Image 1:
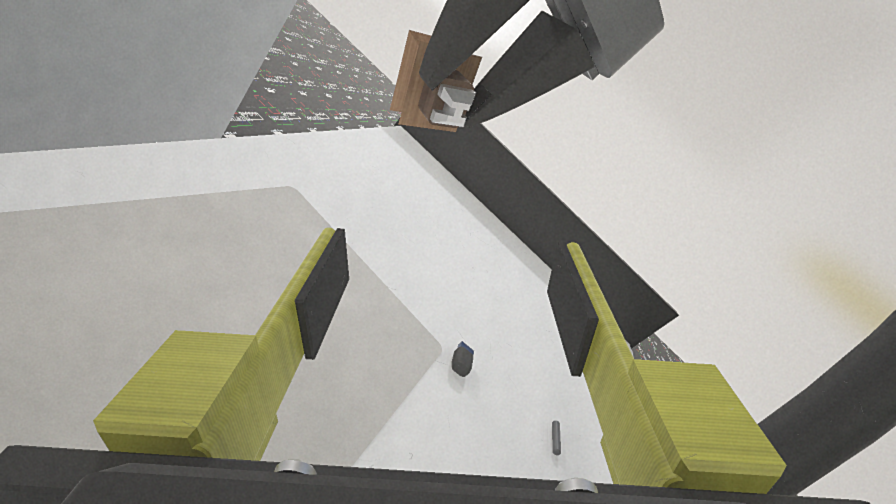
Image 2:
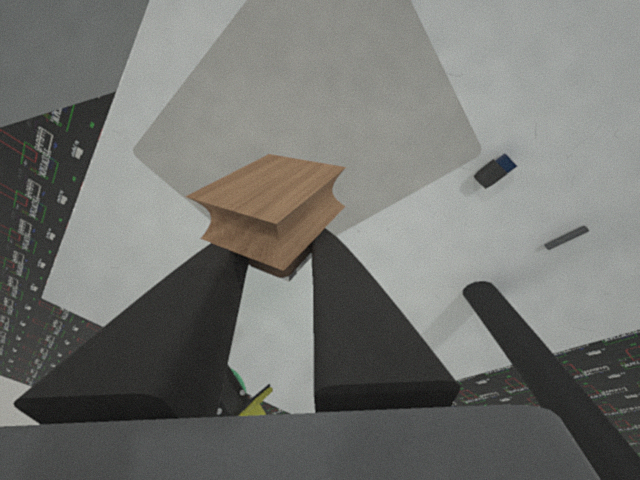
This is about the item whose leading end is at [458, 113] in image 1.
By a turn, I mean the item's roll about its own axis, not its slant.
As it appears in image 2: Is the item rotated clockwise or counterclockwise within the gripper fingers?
Clockwise
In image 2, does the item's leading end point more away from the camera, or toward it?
Away
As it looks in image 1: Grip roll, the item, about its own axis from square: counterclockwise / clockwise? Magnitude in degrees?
Counterclockwise, 31.3 degrees
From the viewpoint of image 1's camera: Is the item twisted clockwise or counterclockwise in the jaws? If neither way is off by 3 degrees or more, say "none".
Counterclockwise
